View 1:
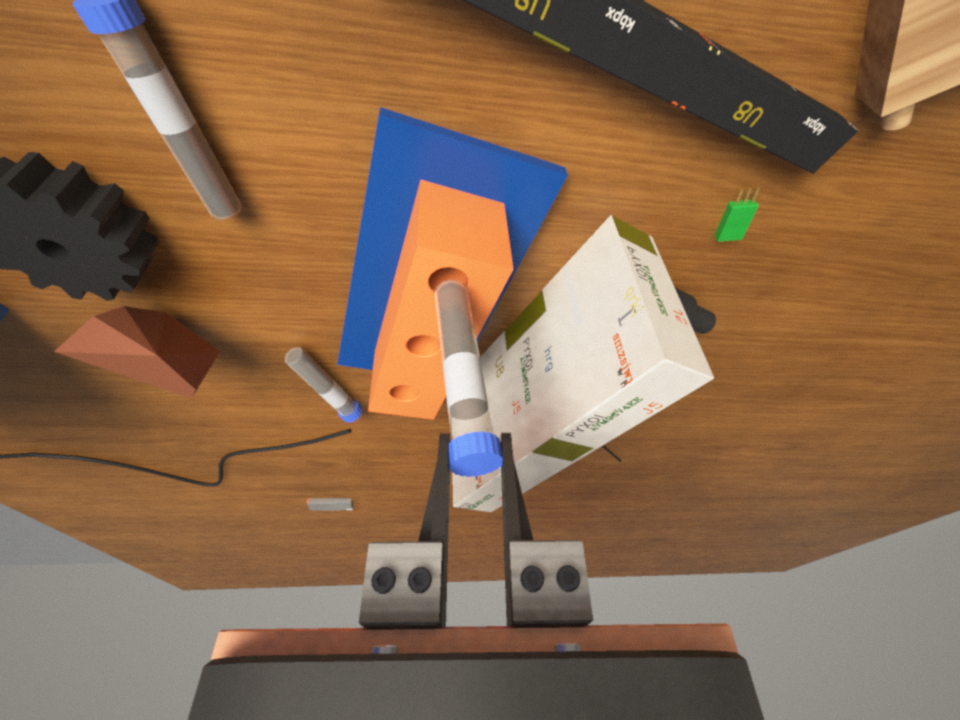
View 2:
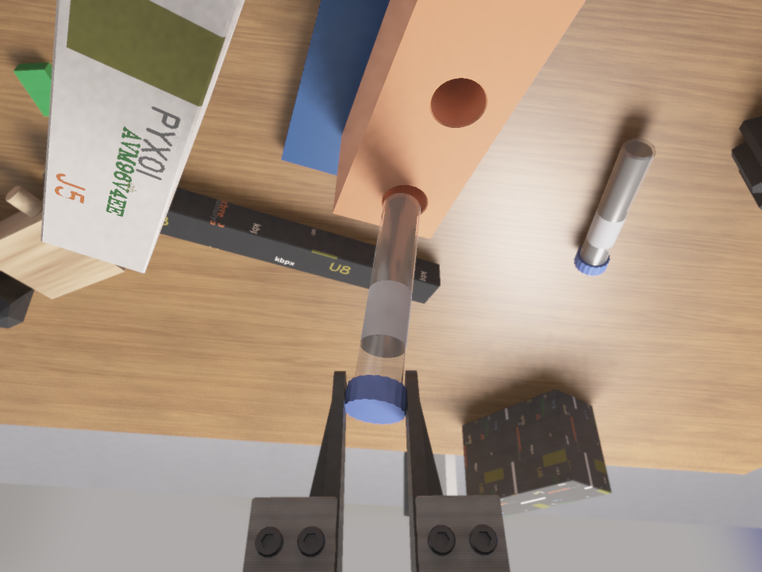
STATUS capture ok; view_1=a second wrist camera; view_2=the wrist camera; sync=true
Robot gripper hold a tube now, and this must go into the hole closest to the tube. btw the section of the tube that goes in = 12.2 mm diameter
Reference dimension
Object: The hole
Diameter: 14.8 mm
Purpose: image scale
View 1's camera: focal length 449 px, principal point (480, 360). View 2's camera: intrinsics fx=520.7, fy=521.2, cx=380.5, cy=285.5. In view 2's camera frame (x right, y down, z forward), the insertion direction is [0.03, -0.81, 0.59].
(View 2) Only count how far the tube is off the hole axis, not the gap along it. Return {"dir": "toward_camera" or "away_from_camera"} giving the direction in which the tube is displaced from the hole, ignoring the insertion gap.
{"dir": "toward_camera"}
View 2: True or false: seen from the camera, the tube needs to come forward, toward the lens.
False
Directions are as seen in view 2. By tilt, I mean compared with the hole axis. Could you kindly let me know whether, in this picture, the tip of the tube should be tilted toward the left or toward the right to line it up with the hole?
The tip should be tilted toward the left.
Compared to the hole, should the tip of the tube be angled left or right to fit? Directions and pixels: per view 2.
Left.
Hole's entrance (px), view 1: (448, 282)
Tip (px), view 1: (450, 291)
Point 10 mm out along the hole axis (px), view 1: (448, 302)
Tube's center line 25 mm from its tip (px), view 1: (458, 342)
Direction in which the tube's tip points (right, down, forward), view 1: [-0.14, -0.78, 0.60]
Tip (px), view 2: (402, 205)
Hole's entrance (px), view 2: (404, 202)
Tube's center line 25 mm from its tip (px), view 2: (393, 266)
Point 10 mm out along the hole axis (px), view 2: (404, 225)
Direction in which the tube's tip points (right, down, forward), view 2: [0.12, -0.81, 0.58]
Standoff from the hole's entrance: 3 mm
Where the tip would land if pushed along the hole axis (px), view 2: (402, 199)
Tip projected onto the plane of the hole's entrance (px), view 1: (450, 285)
